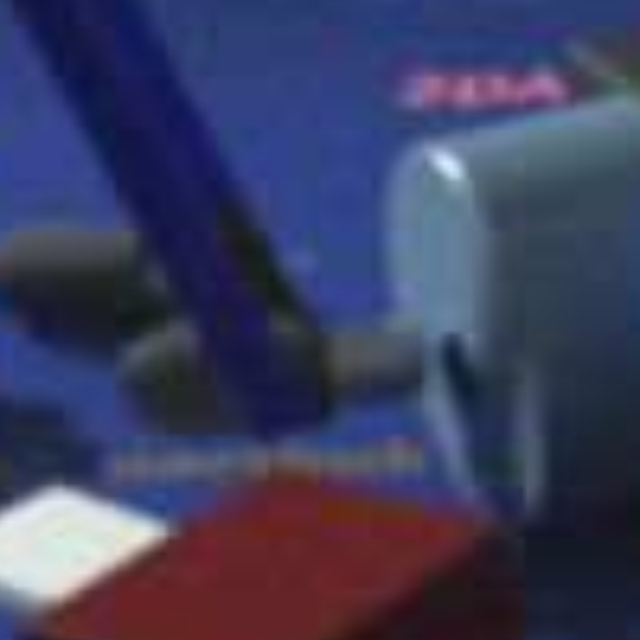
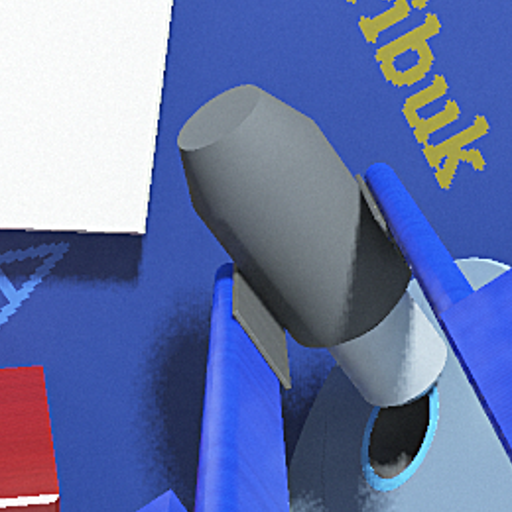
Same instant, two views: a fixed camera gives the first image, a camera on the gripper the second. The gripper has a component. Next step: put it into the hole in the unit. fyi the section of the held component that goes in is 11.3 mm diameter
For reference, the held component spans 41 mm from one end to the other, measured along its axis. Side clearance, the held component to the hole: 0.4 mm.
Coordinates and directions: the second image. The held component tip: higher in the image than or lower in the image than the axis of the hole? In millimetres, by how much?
6 mm higher
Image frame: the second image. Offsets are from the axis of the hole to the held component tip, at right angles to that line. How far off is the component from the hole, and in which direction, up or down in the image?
6 mm up
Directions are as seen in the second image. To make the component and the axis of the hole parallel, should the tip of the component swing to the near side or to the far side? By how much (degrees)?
9 deg to the near side
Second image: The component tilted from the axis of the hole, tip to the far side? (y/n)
Yes
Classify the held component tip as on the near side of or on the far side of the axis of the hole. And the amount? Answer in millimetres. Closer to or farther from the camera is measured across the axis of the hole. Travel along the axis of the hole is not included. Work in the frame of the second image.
2 mm to the near side
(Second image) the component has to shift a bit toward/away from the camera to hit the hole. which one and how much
away, 2 mm
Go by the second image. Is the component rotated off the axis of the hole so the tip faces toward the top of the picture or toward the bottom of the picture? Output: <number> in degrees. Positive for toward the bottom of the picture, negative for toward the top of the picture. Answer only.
24
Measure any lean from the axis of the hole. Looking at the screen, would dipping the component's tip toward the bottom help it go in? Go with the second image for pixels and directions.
No
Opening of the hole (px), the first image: (460, 371)
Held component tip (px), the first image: (424, 359)
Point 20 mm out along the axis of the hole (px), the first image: (323, 407)
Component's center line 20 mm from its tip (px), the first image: (281, 372)
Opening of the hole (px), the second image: (399, 429)
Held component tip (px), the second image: (410, 379)
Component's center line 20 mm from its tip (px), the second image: (322, 258)
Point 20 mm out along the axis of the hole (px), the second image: (257, 370)
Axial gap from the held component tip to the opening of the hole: 3 mm
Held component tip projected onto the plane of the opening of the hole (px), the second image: (428, 386)
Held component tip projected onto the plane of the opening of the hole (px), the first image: (442, 355)
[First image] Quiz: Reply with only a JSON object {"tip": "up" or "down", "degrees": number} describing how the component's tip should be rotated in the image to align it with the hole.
{"tip": "up", "degrees": 10}
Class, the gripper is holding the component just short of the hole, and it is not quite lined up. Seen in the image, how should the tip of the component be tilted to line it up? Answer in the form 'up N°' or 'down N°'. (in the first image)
up 10°
